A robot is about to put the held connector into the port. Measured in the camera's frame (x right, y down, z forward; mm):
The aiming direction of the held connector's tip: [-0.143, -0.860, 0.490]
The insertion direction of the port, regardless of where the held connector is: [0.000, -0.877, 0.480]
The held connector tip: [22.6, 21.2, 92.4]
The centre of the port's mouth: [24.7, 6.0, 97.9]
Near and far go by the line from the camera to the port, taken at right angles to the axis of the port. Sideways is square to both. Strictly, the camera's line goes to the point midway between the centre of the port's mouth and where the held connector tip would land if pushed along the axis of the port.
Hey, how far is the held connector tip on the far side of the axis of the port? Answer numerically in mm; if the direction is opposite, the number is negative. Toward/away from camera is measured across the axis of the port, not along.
1.8

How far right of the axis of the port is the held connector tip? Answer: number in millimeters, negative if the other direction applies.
-2.7

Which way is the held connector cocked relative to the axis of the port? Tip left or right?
left
